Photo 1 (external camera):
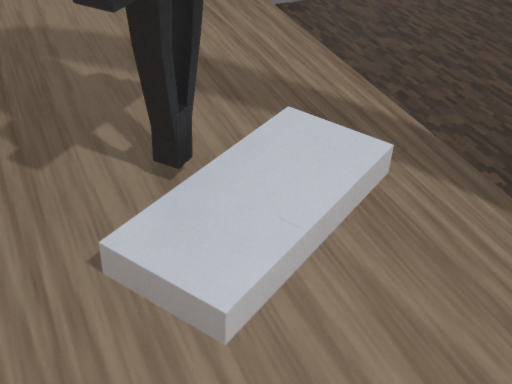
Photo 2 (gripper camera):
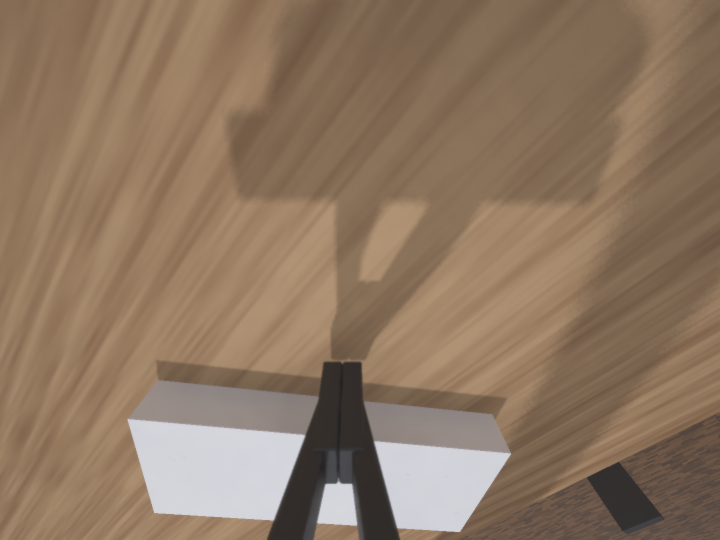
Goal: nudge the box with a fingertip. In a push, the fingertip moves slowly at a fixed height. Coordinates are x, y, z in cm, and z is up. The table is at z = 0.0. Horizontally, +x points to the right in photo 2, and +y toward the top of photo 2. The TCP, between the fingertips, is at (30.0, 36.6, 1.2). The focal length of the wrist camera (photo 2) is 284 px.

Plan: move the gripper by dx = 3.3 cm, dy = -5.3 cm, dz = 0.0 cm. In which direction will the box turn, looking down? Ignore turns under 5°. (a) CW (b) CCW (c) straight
a

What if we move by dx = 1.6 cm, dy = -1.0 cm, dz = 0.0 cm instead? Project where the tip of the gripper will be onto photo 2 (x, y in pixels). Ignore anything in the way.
(377, 391)
